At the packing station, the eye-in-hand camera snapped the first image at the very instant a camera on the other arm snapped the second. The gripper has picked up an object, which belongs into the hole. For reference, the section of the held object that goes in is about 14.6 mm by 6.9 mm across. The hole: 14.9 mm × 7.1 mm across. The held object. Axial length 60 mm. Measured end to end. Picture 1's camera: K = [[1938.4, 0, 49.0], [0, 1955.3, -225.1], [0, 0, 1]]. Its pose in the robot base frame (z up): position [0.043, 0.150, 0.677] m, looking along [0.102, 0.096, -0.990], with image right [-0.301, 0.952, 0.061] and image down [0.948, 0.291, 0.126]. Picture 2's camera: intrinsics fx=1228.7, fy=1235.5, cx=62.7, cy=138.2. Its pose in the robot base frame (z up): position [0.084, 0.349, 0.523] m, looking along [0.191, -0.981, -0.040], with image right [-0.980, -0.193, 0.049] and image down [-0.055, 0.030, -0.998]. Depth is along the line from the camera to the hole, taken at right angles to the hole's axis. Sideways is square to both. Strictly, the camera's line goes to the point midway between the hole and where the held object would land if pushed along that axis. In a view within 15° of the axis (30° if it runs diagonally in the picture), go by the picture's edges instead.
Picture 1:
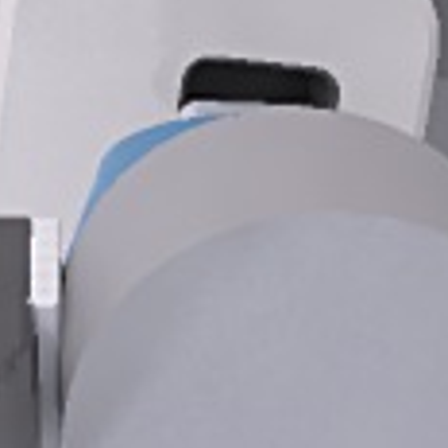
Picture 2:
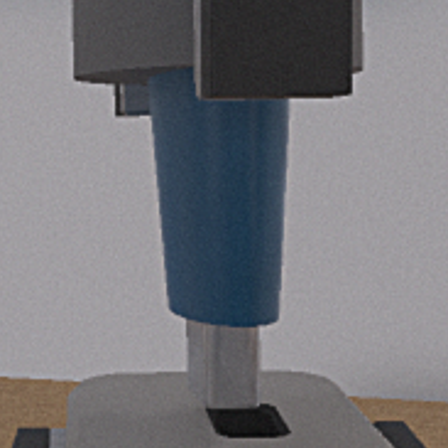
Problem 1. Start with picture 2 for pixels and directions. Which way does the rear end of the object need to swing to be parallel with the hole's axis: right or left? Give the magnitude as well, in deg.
right, 1°
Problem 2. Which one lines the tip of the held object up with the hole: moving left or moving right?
right
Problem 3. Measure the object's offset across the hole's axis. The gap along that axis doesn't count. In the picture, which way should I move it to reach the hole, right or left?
right
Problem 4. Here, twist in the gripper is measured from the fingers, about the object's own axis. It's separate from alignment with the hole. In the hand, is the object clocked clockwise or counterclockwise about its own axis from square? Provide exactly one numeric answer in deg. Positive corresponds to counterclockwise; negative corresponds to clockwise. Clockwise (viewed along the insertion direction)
-5
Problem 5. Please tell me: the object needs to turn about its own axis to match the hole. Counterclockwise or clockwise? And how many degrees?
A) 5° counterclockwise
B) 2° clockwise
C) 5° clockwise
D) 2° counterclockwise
C
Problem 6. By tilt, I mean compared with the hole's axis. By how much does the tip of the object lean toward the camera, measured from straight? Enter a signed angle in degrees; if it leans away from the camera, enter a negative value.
3°
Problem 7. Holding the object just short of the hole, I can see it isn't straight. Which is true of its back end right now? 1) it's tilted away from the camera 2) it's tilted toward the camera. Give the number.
1
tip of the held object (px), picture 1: (247, 134)
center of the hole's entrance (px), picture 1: (258, 102)
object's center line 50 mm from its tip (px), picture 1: (309, 376)
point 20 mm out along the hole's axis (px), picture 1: (291, 179)
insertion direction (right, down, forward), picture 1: [-0.05, -0.19, 0.98]
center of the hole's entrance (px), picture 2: (246, 419)
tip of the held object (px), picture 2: (223, 397)
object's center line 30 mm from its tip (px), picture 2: (217, 150)
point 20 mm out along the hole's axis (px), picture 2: (244, 254)
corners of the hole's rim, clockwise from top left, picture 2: (210, 404), (266, 403), (286, 435), (224, 436)
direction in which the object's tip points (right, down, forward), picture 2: [0.02, 1.00, -0.02]
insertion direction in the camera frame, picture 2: [0.02, 1.00, 0.03]
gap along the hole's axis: 2 mm
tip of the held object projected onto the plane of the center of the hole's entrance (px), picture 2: (223, 417)
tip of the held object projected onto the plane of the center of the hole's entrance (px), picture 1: (243, 125)
